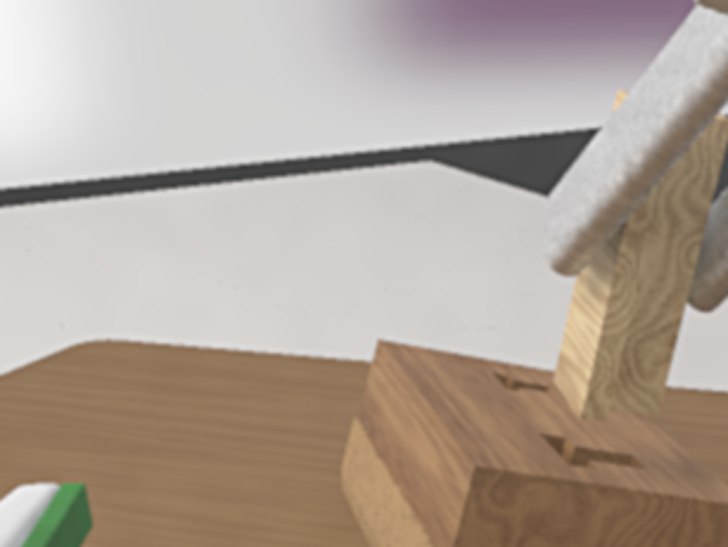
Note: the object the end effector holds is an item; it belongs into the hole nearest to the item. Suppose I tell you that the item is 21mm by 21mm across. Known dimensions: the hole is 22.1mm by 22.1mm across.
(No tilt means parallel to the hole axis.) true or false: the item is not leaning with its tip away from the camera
false

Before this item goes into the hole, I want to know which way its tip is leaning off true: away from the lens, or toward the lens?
Away from the lens

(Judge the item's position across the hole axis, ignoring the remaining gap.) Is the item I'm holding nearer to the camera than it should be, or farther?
It's nearer than it should be.

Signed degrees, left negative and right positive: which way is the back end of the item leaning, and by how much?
-2°

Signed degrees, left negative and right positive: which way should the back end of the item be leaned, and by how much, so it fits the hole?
+2°
